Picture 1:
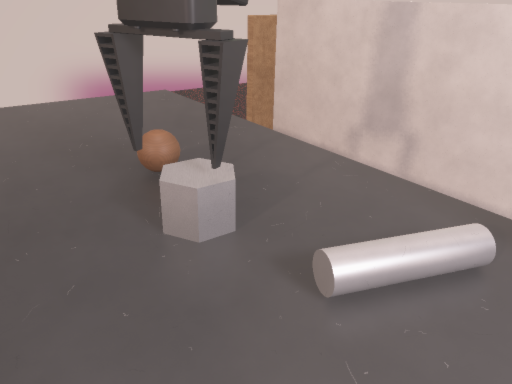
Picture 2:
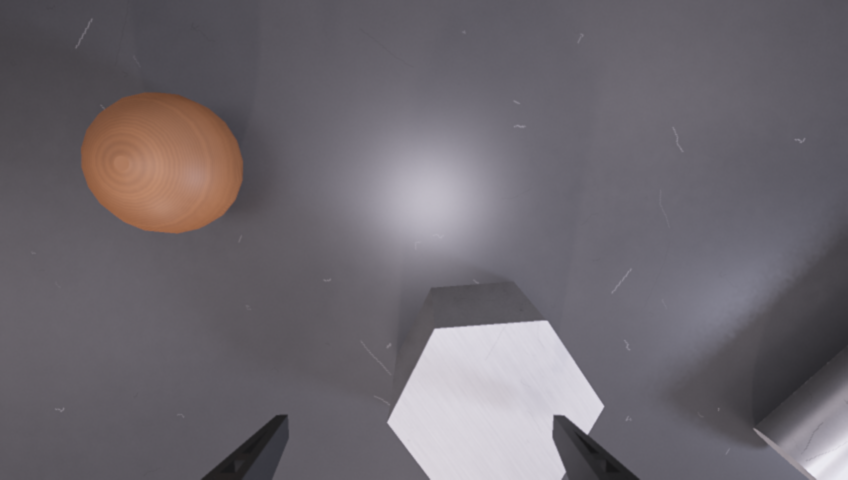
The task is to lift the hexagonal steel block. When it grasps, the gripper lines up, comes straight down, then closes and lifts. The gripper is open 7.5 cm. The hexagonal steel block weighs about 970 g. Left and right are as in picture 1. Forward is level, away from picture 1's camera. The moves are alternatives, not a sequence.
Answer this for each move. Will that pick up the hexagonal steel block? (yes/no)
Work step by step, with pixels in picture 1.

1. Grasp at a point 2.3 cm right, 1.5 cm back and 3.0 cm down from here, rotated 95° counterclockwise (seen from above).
Open fingertips: (177, 220) and (224, 183)
Their height above the table: 2.2 cm
Way in: clear.
The fingers overlap it by 2.3 cm from their tips.
Width at the pads: 5.6 cm
Once gripped, the pads press on it head-on.
Weight: about 970 g
Center of mass: (199, 197), 0.5 cm horizontally from the middle of where it's gripped
The pads can hold that.
Answer: yes

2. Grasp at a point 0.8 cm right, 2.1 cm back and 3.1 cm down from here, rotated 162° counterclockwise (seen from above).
Open fingertips: (158, 189) and (212, 221)
Their height above the table: 2.1 cm
Way in: clear.
The fingers overlap it by 2.4 cm from their tips.
Width at the pads: 5.7 cm
Once gripped, the pads press on it head-on.
Weight: about 970 g
Center of mass: (199, 197), 1.5 cm horizontally from the middle of where it's gripped
The pads can hold that.
Answer: yes
